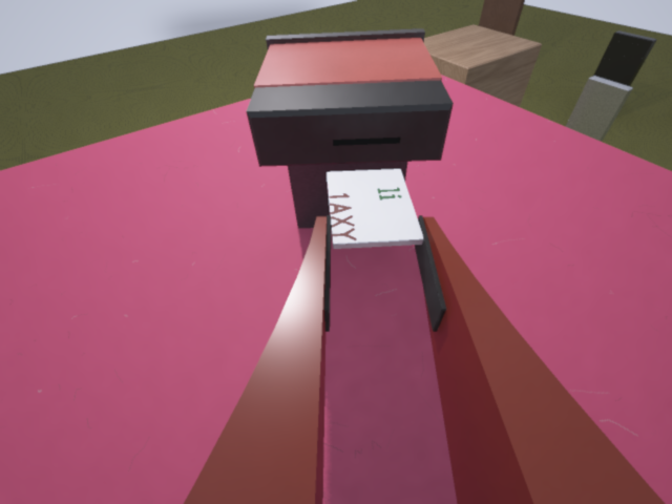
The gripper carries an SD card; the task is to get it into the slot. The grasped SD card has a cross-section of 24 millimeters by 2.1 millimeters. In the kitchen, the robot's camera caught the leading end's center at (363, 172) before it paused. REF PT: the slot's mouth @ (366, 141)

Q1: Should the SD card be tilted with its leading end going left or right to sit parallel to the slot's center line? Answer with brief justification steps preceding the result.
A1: Leading end at (363, 172)
30 mm back along its center line: (377, 239)
If it were straight, that would be at (369, 238)
The difference has a component of 7.7 px right
At about 3.76 px/mm, that's 7.7 / 3.76 = 2.0 mm
Its back end leans asin(2.0 / 30) = 4° that way, so its leading end points left
So: right

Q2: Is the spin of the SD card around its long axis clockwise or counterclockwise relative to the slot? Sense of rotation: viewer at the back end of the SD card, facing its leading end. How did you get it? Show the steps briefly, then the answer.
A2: Across its leading end, its midline runs from (326, 174) to (399, 171)
Matched to the slot, that would run from (326, 175) to (400, 170)
So it's rolled about 2° clockwise
So: clockwise

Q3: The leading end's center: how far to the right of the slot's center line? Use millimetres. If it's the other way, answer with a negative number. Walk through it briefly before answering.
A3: Leading end at (363, 172), slot at (366, 141)
Gap along the axis ≈ 18.5 mm
Pushed straight in, it lands at (360, 143)
Its miss has a component of 5.9 px left
Scale that way ≈ 2.78 px/mm
Offset = 5.9 / 2.78 = 2.1 mm
So: -2.1

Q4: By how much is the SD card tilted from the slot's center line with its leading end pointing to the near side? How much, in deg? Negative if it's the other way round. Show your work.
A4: Leading end at (363, 172)
30 mm back along its center line: (377, 239)
If it were straight, that would be at (369, 238)
The difference has a component of 1.9 px to the far side
At about 2.61 px/mm, that's 1.9 / 2.61 = 0.7 mm
Its back end leans asin(0.7 / 30) = 1° that way, so its leading end points to the near side
So: 1
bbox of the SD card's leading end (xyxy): [326, 168, 400, 177]
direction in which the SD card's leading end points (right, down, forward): [-0.07, -0.75, 0.66]
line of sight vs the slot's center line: 30°
